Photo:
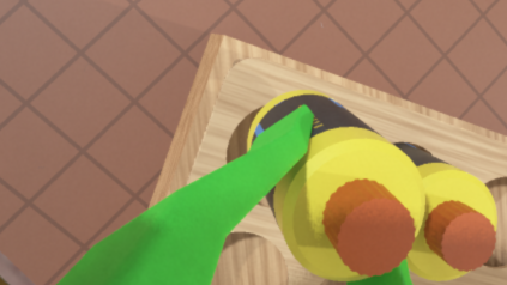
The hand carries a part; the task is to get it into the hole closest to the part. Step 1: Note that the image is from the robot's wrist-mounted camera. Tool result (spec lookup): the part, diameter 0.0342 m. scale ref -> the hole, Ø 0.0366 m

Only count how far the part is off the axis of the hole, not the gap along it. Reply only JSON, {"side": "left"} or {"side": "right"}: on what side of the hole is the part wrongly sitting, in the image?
{"side": "right"}

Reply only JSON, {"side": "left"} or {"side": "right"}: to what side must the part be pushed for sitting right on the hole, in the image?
{"side": "left"}

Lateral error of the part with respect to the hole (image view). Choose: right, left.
Right

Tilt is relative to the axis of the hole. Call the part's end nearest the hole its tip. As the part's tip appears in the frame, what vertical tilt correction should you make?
Tip tilted down

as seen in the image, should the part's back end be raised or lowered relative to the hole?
it should be raised.

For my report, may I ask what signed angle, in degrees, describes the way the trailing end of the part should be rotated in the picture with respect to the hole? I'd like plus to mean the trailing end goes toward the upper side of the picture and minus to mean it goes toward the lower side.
+5.4°

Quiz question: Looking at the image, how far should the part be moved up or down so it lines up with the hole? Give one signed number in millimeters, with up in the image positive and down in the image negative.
-7.4 mm
